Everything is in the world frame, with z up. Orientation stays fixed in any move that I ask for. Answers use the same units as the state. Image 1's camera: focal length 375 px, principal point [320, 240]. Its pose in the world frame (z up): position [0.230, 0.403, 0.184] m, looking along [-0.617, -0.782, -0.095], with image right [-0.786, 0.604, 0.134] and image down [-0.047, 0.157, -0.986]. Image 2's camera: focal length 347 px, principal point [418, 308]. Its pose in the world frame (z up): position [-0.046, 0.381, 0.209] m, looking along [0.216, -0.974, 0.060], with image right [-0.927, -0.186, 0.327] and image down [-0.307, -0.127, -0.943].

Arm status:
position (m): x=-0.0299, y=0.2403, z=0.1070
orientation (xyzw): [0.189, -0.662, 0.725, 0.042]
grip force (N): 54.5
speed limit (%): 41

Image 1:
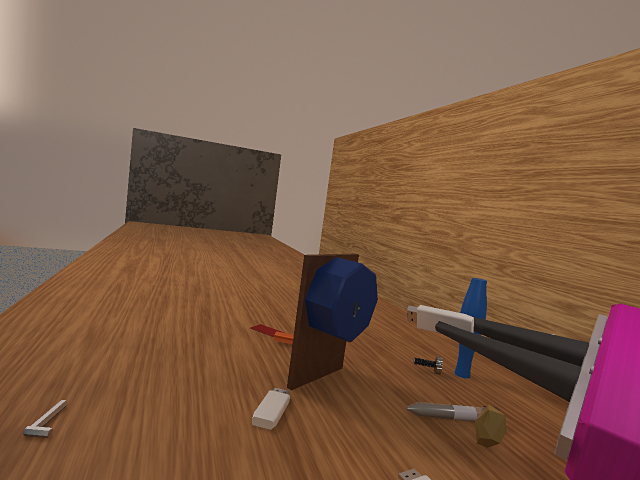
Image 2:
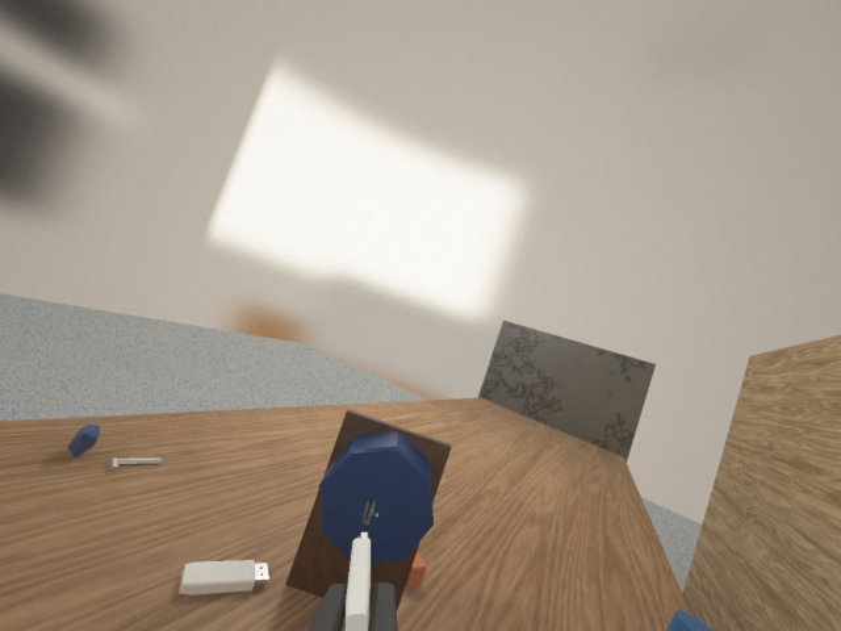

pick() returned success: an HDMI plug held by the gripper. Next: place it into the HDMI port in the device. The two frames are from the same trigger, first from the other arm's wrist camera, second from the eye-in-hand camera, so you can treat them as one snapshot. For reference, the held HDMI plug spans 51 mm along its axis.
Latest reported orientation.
[0.189, -0.662, 0.725, 0.042]
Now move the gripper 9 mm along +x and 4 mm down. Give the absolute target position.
x=-0.0209, y=0.2403, z=0.1030
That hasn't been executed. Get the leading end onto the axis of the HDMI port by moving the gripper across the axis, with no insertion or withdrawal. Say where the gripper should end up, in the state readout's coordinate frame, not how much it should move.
x=-0.0302, y=0.2402, z=0.0964
